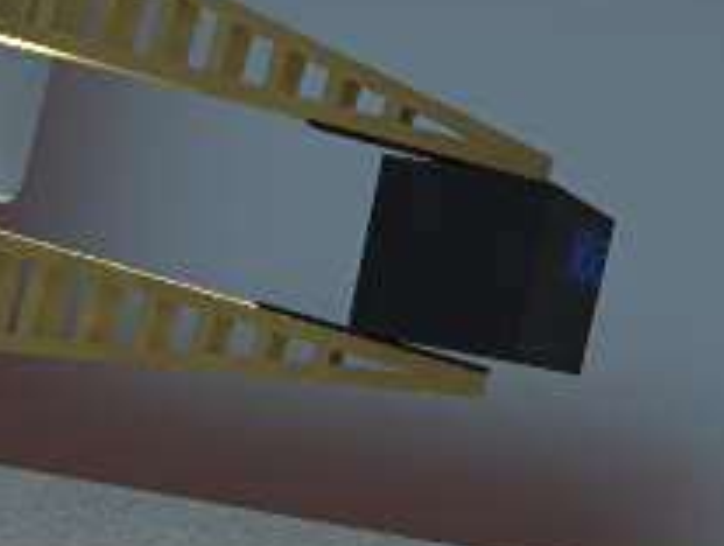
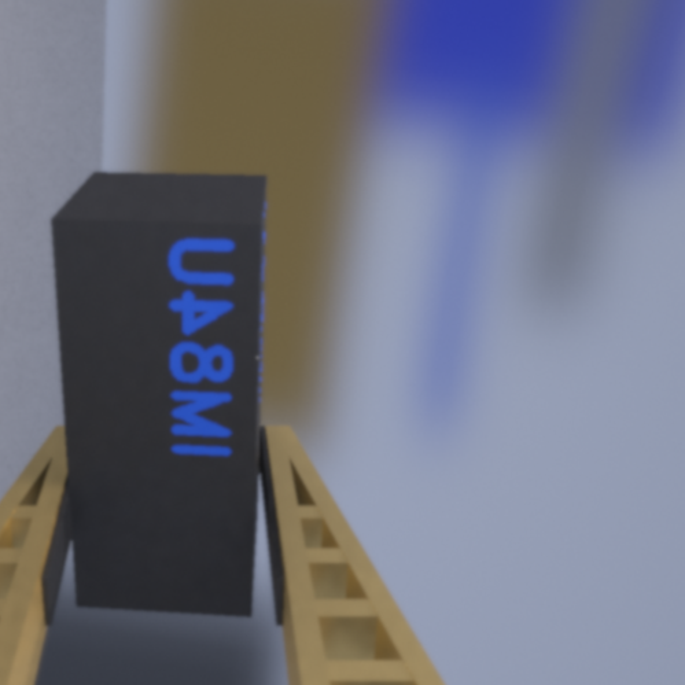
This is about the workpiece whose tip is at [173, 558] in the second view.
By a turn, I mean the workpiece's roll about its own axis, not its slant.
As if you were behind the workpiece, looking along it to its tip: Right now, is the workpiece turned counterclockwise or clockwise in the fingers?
clockwise

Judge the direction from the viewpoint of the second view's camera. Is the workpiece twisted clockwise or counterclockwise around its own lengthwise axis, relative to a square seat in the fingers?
clockwise

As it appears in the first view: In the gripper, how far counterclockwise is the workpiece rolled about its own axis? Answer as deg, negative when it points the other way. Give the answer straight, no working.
5

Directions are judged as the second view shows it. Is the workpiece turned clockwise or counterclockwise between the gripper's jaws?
clockwise
